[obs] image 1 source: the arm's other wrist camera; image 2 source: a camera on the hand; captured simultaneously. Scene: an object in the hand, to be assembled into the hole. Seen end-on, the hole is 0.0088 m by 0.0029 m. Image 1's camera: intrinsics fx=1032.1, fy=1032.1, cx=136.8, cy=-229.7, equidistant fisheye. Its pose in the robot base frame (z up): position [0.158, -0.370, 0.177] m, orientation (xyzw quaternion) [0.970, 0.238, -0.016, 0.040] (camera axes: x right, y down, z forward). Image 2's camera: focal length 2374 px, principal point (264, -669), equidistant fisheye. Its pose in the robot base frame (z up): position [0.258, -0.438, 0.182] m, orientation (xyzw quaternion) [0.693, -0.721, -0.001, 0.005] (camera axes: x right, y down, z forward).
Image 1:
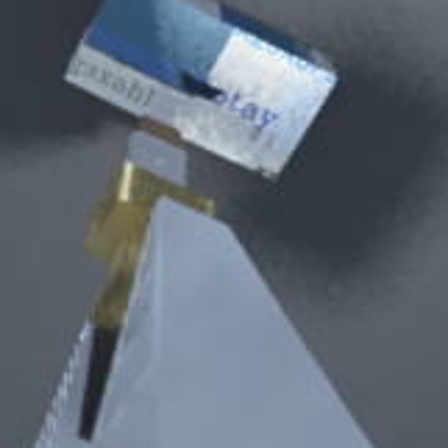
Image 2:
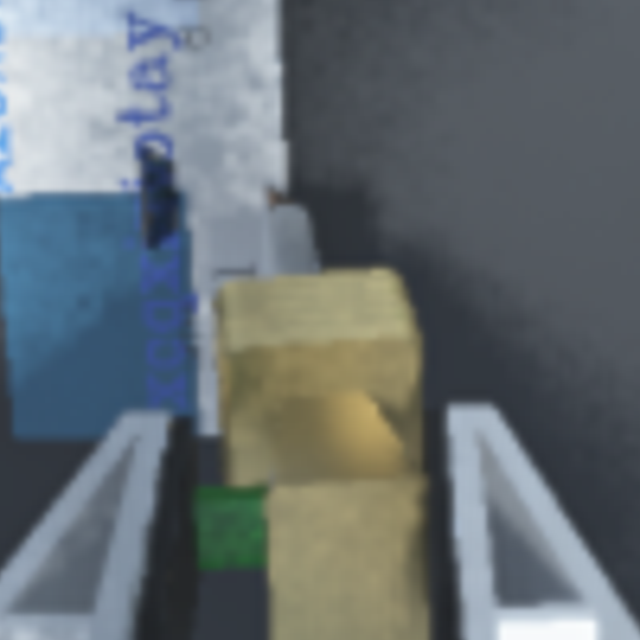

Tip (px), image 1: (160, 126)
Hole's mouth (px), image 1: (198, 87)
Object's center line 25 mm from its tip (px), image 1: (152, 201)
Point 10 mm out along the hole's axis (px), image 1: (198, 109)
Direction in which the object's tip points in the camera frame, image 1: [0.06, -0.13, 0.99]
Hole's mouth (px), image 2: (159, 197)
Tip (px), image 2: (281, 229)
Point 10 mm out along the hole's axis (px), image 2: (153, 247)
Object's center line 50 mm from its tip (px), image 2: (345, 538)
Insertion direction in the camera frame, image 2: [-0.01, -0.01, 1.00]
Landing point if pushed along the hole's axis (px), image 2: (280, 223)
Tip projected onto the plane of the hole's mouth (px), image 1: (160, 123)
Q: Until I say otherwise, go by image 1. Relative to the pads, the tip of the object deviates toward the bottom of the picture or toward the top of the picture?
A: Up
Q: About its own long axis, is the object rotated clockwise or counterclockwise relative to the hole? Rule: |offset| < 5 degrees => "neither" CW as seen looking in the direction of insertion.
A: neither
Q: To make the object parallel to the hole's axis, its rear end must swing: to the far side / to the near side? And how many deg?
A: Near side, 3.5 degrees
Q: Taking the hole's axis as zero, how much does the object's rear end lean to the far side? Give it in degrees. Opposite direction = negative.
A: 3.5
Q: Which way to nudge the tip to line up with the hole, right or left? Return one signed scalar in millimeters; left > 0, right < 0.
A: -6.3
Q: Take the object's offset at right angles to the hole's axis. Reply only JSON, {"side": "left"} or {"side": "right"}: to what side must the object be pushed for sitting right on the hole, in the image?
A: {"side": "right"}
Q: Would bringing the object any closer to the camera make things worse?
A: No
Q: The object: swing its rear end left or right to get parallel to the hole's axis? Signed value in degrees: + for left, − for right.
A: -0.7
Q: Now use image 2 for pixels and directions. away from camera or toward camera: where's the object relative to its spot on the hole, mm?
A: away from camera, 1.8 mm
